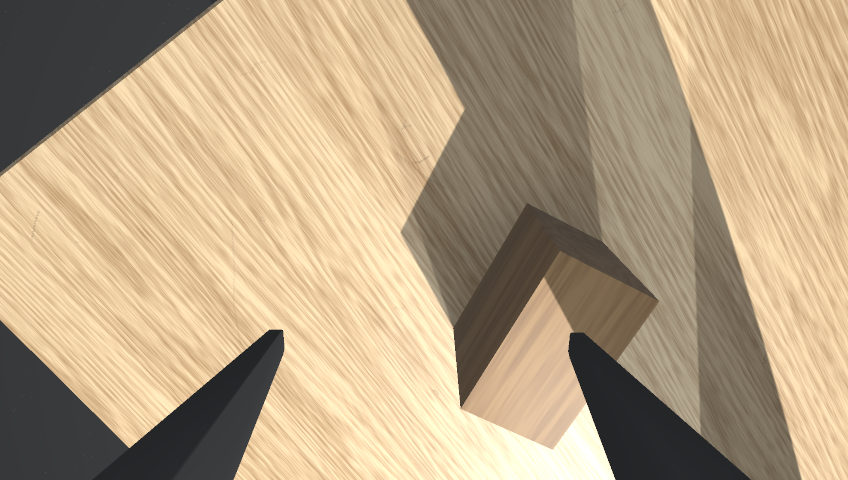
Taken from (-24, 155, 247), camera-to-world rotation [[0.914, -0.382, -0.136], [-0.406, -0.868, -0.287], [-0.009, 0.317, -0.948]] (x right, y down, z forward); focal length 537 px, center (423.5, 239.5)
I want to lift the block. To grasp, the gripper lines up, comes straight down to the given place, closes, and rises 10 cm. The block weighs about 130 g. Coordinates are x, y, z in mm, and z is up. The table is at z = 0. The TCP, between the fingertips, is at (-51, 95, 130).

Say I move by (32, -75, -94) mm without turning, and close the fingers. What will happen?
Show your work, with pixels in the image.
Open fingertips: (483, 348) and (641, 349)
Their height above the table: 36 mm
Way in: a finger hits the block at (489, 395).
Answer: A finger hits the block on the way in.

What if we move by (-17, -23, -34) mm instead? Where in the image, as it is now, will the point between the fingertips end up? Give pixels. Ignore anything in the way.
(407, 366)

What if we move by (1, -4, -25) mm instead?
(435, 309)

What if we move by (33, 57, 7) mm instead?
(461, 58)

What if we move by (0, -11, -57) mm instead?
(440, 287)
